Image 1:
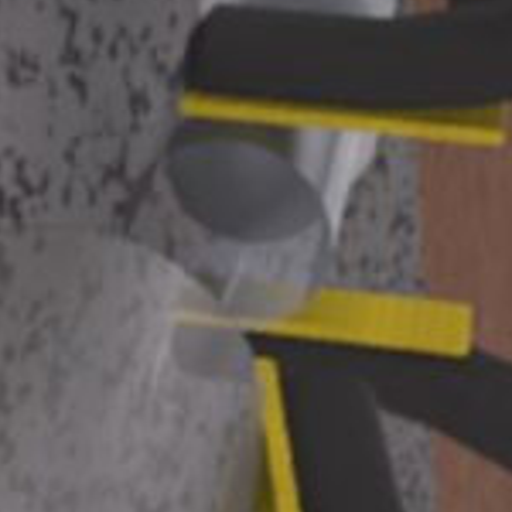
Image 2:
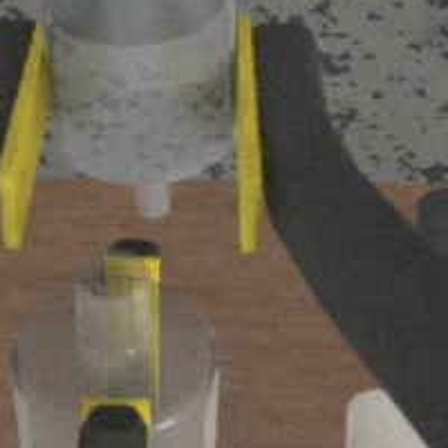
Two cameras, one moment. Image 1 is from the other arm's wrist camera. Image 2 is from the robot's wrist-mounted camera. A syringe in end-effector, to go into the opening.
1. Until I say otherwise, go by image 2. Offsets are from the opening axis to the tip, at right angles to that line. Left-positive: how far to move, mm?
5.5 mm
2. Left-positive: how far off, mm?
-5.5 mm
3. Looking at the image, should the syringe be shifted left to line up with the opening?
Yes
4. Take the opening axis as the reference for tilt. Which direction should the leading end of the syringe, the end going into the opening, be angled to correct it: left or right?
left
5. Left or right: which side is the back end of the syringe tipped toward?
Left
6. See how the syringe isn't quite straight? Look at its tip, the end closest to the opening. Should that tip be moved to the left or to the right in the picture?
Left
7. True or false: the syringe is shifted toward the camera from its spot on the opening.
True
